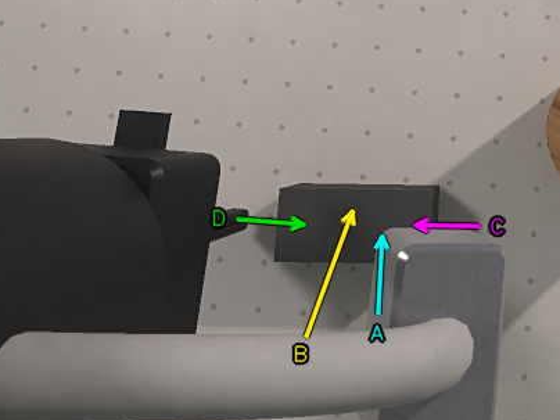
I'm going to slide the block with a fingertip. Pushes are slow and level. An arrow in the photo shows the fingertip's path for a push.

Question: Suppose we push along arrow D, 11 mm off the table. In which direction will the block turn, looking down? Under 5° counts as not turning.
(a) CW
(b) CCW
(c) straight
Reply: c
